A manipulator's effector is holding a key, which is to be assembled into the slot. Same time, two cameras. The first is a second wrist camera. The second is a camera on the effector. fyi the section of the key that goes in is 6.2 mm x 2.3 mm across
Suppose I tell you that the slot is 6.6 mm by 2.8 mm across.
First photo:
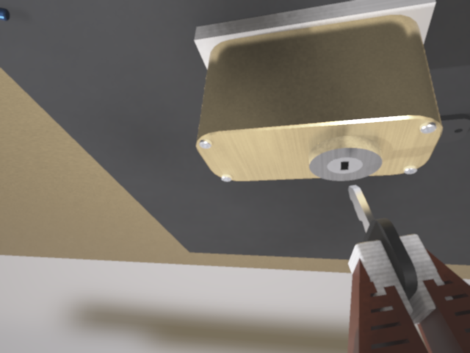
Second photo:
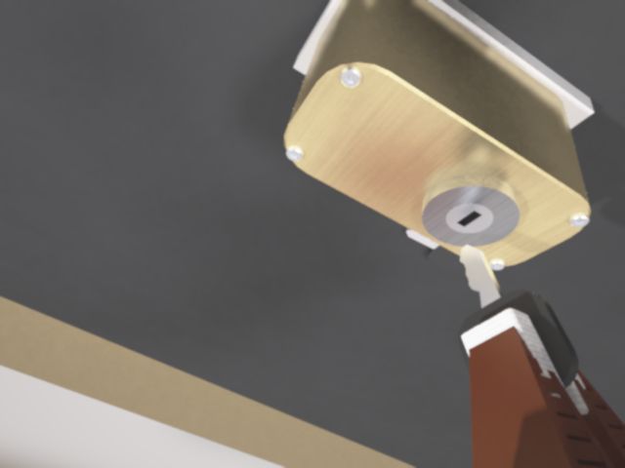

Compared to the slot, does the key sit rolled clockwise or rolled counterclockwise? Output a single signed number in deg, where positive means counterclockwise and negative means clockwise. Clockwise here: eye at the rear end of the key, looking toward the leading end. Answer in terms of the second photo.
-10
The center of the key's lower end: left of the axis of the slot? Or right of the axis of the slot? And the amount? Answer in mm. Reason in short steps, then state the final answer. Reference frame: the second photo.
Leading end at (466, 248), slot at (469, 218)
Gap along the axis ≈ 7.0 mm
Pushed straight in, it lands at (466, 228)
Its miss has a component of 3.3 px left
Scale that way ≈ 3.84 px/mm
Offset = 3.3 / 3.84 = 0.9 mm
=> left, 0.9 mm
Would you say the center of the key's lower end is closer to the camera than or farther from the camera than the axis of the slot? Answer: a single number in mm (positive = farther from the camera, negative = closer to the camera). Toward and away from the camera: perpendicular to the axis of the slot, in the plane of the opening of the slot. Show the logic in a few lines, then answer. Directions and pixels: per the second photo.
The second photo: leading end at (466, 248), slot at (469, 218)
The first photo: leading end at (351, 187), slot at (344, 165)
Let g be the gap along the axis, d the offset away from the second photo's camera, and s the offset to the right in the second photo
s ≈ -0.9 mm
In the second photo it looks 7.8 mm out along the axis: 0.75 g + 0.66 d = 7.8
In the first photo it looks 1.9 mm across the axis (right is positive): 0.66 d + 0.75 s = 1.9
Solving: g = 7.0 mm, d = 3.9 mm
=> 3.9
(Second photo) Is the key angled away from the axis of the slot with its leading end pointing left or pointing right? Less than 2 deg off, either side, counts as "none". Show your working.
Leading end at (466, 248)
20 mm back along its center line: (495, 312)
If it were straight, that would be at (468, 313)
The difference has a component of 28.0 px right
At about 4.42 px/mm, that's 28.0 / 4.42 = 6.3 mm
Its rear end leans asin(6.3 / 20) = 18° that way, so its leading end points left
=> left
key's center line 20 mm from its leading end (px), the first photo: (374, 235)
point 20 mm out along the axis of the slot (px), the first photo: (348, 218)
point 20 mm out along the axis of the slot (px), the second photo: (471, 280)
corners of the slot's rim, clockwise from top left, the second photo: (456, 222), (474, 210), (482, 214), (464, 226)
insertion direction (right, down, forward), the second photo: [0.19, -0.77, 0.61]
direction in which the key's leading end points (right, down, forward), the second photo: [-0.13, -0.75, 0.64]
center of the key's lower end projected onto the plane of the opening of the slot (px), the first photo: (350, 169)
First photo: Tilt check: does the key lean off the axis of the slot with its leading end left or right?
left
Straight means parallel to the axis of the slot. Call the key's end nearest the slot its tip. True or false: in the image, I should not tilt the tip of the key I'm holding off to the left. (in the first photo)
True
